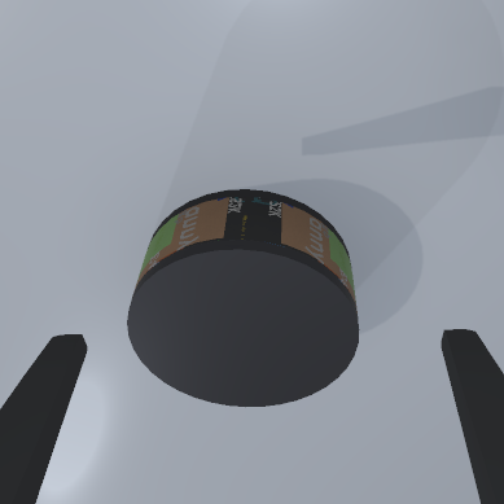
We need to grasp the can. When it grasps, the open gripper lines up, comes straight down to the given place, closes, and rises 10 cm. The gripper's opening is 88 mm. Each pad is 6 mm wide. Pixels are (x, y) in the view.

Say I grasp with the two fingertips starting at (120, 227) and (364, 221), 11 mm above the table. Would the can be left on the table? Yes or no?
Yes
